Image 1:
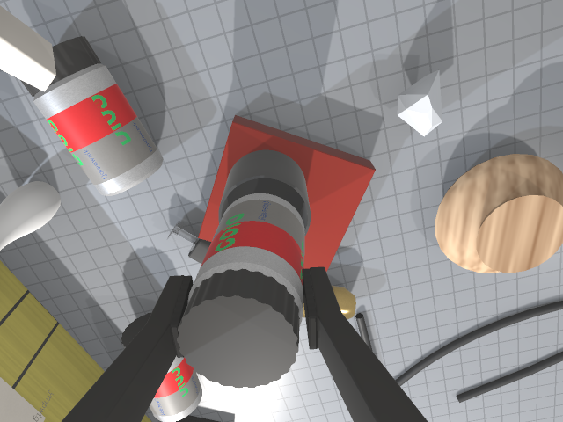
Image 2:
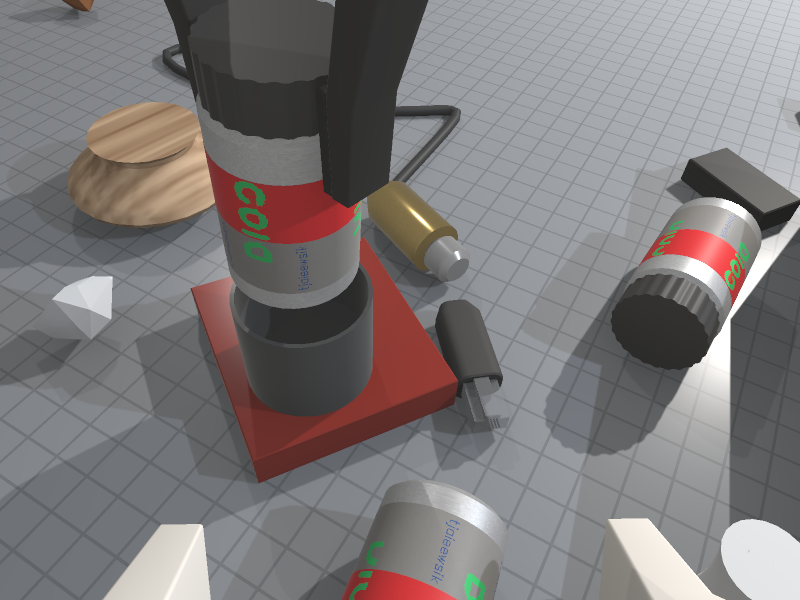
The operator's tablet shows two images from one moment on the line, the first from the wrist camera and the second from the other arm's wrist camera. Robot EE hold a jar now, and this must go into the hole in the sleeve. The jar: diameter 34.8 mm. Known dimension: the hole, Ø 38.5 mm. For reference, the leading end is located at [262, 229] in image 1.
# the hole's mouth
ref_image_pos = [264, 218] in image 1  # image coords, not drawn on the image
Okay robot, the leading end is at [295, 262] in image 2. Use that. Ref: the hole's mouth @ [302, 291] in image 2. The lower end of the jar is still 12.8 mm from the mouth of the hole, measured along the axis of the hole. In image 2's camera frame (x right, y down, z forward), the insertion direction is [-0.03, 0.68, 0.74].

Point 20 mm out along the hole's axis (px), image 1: [263, 241]
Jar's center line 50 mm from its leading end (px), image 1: [245, 308]
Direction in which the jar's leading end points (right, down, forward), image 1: [0.07, -0.44, 0.90]
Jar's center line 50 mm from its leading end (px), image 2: [282, 103]
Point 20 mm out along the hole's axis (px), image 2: [295, 240]
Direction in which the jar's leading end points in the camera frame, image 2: [-0.08, 0.63, 0.78]
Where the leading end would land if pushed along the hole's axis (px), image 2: [299, 294]
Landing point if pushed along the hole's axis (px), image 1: [263, 215]
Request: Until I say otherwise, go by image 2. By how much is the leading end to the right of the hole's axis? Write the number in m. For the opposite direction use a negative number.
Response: -0.0009
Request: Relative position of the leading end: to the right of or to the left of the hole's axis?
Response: Left
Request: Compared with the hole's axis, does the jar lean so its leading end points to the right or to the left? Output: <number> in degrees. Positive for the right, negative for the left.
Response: -2
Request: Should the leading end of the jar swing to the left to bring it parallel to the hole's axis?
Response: No
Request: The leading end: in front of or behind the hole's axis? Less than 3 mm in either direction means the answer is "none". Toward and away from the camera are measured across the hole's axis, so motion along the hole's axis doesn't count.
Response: none
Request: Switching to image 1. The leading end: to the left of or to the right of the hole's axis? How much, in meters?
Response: Left, 0.0004 m
